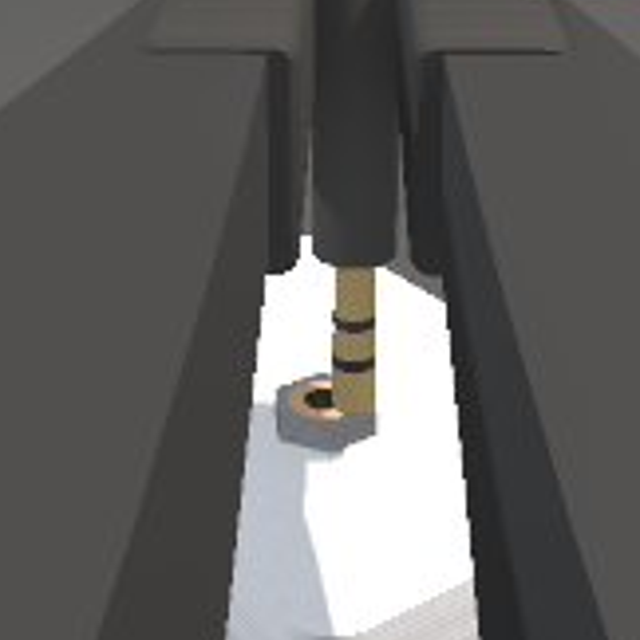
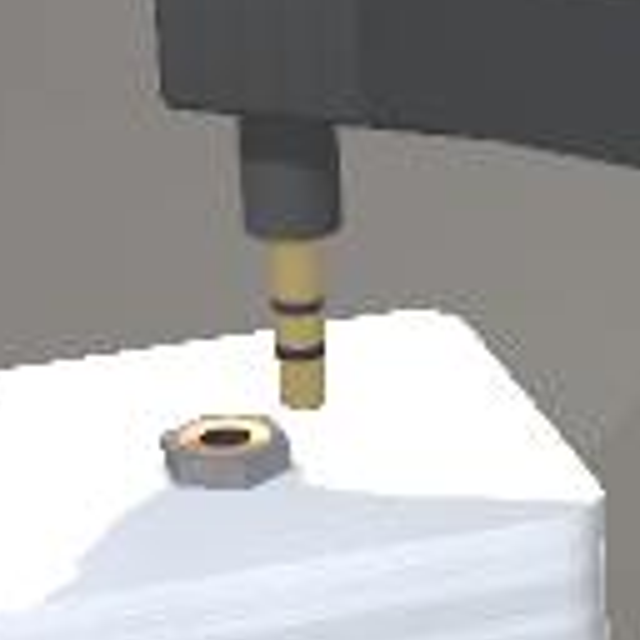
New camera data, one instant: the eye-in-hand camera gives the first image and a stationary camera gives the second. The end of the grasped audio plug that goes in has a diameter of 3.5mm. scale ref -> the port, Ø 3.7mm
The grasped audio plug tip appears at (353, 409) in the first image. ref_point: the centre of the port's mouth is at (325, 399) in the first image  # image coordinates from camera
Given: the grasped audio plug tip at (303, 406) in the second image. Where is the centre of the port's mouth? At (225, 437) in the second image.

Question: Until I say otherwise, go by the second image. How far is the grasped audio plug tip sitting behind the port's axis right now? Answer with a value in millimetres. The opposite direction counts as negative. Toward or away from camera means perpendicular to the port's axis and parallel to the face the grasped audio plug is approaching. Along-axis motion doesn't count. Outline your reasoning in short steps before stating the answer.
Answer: The second image: tip at (303, 406), port at (225, 437)
The first image: tip at (353, 409), port at (325, 399)
Let g be the gap along the axis, d the offset away from the second image's camera, and s the offset to the right in the second image
s ≈ 5.6 mm
In the second image it looks 1.9 mm out along the axis: 0.91 g + 0.4 d = 1.9
In the first image it looks 2.4 mm across the axis (right is positive): 0.93 d + 0.37 s = 2.4
Solving: g = 1.9 mm, d = 0.4 mm
So: +0.4
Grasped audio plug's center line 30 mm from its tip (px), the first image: (355, 61)
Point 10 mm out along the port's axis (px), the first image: (325, 290)
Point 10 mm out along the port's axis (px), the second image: (217, 308)
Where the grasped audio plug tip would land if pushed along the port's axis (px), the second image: (305, 431)
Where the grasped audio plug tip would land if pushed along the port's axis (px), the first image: (353, 431)
